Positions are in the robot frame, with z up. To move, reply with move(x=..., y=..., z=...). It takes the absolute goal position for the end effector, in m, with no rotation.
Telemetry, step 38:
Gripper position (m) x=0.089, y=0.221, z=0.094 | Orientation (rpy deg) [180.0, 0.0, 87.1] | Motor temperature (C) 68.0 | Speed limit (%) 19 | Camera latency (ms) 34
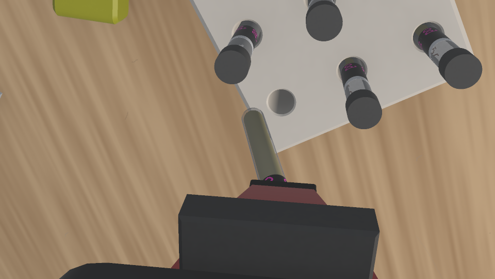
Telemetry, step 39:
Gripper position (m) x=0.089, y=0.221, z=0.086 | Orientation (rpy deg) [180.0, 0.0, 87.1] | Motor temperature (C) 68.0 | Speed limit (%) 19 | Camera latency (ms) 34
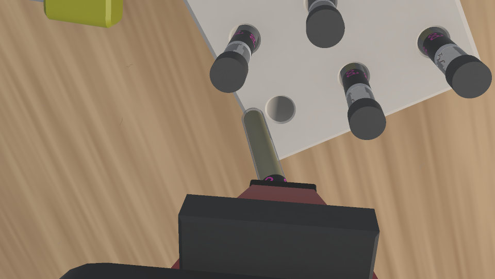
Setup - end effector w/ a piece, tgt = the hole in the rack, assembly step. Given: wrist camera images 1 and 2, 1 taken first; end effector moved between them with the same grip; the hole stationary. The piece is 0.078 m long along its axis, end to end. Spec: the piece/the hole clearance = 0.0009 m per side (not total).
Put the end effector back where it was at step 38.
move(x=0.089, y=0.221, z=0.094)
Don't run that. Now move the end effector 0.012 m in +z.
move(x=0.089, y=0.221, z=0.098)
